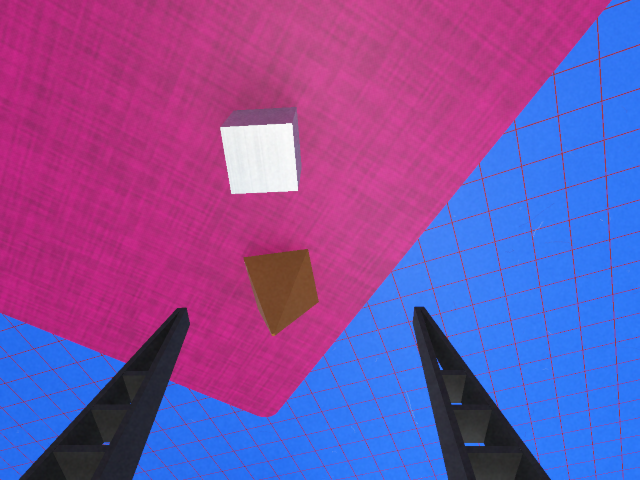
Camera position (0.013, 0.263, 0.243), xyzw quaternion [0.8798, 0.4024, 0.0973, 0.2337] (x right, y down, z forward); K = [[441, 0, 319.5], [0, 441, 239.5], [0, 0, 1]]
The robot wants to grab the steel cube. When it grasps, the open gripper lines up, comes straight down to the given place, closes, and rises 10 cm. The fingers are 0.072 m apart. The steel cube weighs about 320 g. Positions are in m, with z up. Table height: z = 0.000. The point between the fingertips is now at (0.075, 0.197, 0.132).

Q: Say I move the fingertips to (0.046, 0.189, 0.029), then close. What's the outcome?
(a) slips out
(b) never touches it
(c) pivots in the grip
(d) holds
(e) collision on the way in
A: d
